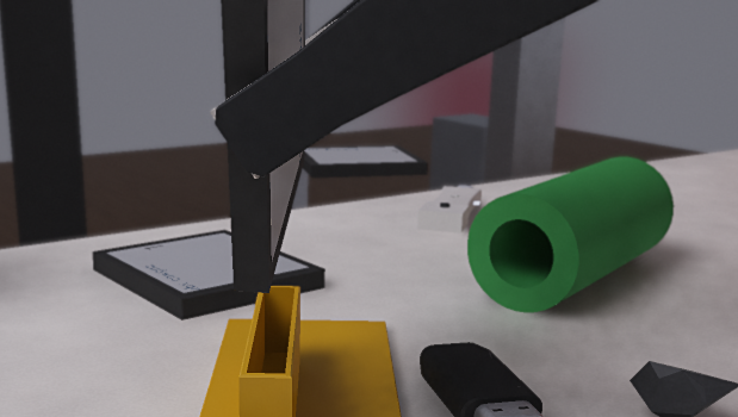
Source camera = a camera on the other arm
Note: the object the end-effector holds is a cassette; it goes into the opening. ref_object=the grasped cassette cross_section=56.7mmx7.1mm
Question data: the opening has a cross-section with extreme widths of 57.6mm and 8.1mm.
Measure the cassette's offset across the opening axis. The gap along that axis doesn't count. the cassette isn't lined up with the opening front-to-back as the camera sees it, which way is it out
forward, toward the camera

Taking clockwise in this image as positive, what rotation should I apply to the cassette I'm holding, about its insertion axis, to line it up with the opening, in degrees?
-6°

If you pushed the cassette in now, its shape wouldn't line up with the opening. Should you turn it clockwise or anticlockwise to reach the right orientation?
Turn it anticlockwise.

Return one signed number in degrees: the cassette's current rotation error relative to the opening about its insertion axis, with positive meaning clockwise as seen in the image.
6

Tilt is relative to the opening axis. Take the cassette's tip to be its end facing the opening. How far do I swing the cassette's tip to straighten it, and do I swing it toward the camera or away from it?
17°, toward the camera

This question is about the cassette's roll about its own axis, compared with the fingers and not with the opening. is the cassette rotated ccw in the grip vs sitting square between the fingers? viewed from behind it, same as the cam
no
